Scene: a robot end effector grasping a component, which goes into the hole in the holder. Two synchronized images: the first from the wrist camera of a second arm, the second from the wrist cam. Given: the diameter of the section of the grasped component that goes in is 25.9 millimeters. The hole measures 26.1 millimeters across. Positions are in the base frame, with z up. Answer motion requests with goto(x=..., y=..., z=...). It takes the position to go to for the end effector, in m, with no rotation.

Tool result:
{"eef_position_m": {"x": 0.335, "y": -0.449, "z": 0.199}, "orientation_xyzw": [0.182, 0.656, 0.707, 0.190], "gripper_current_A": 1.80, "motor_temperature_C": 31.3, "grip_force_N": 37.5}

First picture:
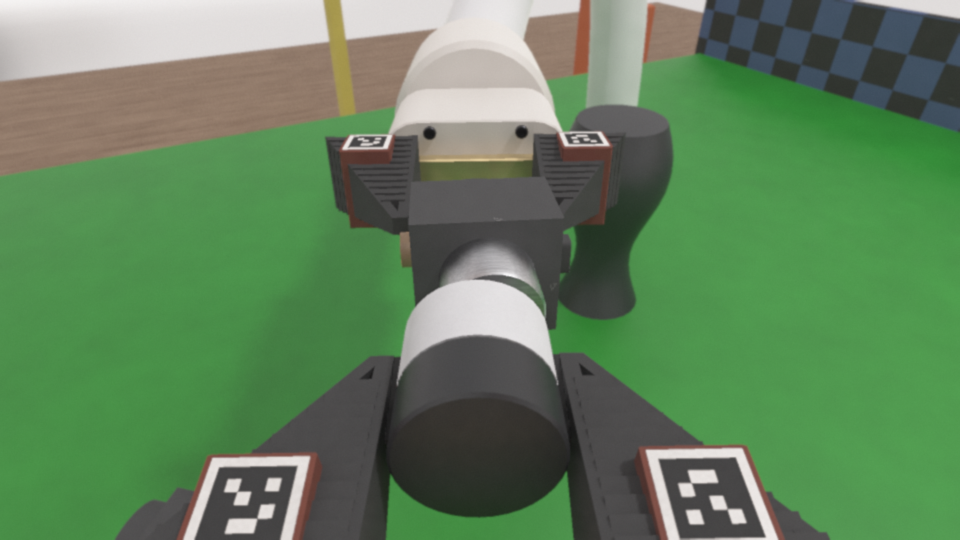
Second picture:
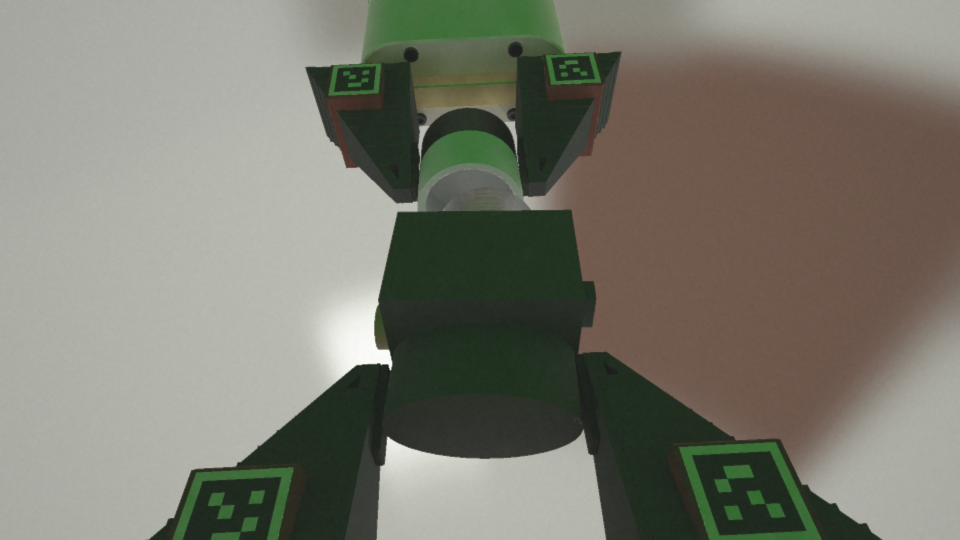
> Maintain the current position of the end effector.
goto(x=0.335, y=-0.449, z=0.199)
